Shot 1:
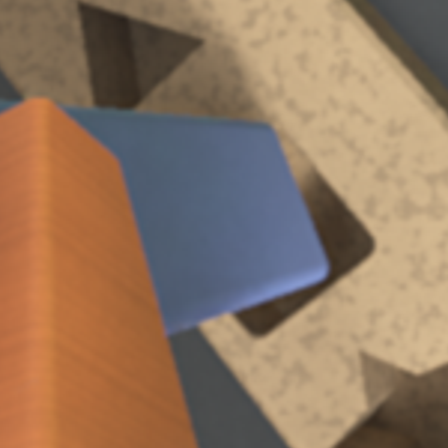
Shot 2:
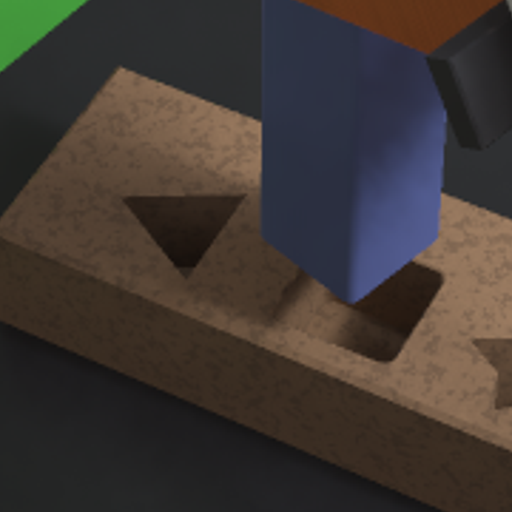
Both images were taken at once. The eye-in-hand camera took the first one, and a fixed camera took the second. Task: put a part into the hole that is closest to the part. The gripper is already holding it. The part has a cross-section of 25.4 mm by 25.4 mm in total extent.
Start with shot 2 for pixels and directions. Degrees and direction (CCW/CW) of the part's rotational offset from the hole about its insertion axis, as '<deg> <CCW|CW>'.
18 CW

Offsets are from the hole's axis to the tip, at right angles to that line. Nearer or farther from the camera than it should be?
farther

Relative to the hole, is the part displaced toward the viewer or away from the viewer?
Away from the viewer
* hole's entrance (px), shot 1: x=265, y=234
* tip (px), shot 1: x=223, y=226
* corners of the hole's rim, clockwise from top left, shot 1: x=160, y=223, x=276, y=122, x=380, y=246, x=254, y=343
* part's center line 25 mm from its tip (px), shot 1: x=161, y=236
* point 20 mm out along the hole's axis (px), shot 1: x=224, y=241
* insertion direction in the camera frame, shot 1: [0.54, -0.10, 0.84]
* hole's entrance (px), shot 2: x=358, y=294
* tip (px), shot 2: x=349, y=234
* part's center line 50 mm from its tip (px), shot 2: x=355, y=52
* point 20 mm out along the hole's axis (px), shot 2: x=361, y=226
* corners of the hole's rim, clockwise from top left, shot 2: x=329, y=226, x=447, y=273, x=389, y=365, x=268, y=315
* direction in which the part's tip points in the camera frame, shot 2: [0.02, 0.71, 0.71]
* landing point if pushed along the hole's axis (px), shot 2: x=347, y=289
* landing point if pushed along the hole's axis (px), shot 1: x=256, y=221

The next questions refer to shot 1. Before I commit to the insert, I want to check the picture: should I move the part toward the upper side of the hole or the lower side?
Move it toward the lower side in the picture.

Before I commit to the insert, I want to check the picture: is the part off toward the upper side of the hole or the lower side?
It's off toward the upper side in the picture.
